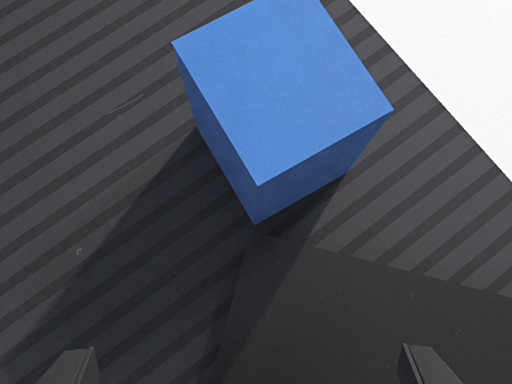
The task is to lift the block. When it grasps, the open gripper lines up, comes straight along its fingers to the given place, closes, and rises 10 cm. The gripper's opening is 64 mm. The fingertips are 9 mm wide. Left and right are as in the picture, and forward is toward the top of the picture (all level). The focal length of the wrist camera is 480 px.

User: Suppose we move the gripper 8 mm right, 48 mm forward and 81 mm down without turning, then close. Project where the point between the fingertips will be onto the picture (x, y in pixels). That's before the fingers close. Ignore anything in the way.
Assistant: [269, 210]

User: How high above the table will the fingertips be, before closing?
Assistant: 12 mm

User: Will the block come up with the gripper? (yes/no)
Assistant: no
